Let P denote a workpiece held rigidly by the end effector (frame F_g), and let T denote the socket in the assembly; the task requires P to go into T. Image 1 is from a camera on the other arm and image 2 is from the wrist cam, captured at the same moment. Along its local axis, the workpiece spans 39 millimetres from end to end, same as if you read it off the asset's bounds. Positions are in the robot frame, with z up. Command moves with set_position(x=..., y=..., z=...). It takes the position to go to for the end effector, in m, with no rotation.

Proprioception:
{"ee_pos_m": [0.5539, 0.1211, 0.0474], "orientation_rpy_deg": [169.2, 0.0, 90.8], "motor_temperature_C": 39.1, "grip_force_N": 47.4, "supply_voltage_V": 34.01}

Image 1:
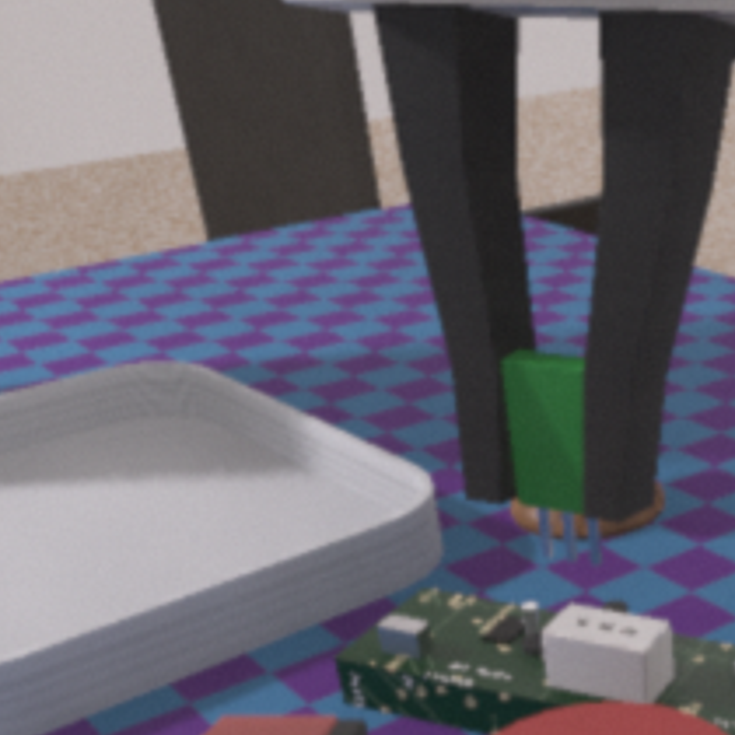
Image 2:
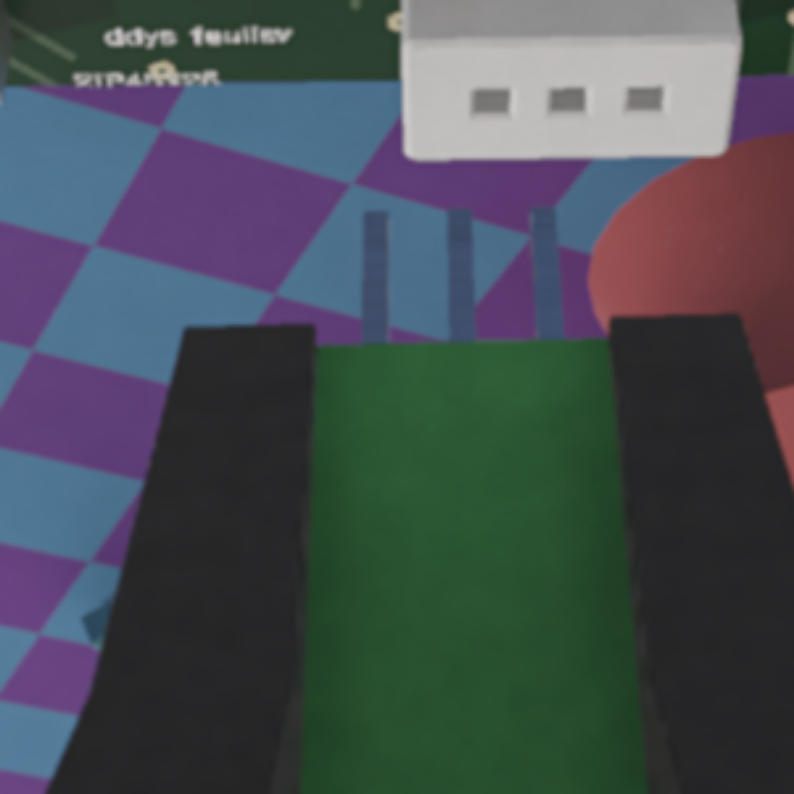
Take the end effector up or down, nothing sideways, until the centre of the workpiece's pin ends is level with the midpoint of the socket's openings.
set_position(x=0.5539, y=0.1211, z=0.0359)
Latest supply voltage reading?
34.01 V
